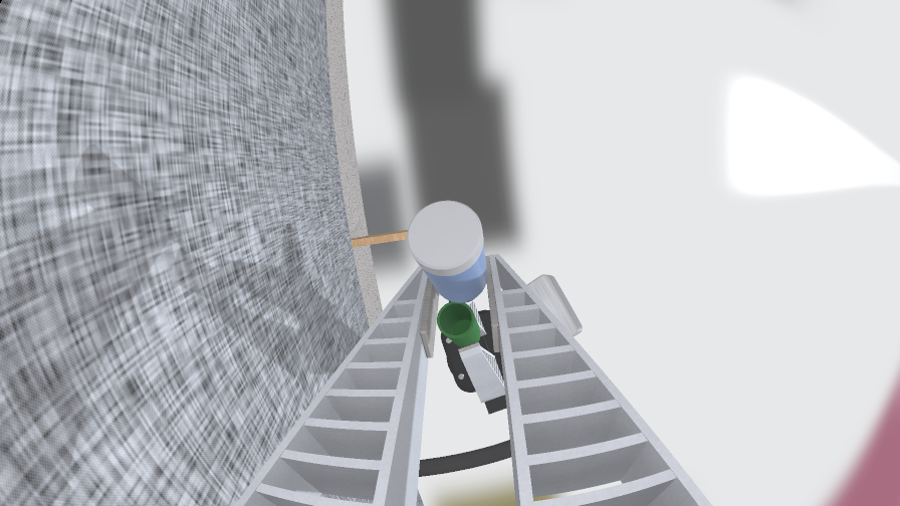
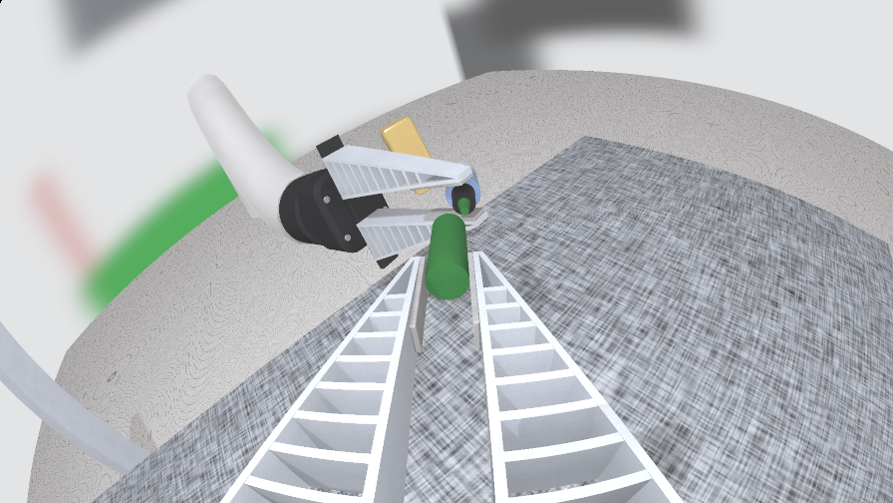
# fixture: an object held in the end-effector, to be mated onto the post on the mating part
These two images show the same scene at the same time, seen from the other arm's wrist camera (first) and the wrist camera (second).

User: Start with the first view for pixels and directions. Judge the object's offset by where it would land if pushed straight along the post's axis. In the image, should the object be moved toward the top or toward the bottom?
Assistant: Top

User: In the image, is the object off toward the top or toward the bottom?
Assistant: Bottom

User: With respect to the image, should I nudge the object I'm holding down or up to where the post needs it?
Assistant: up

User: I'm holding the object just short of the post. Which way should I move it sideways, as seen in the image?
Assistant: Right.
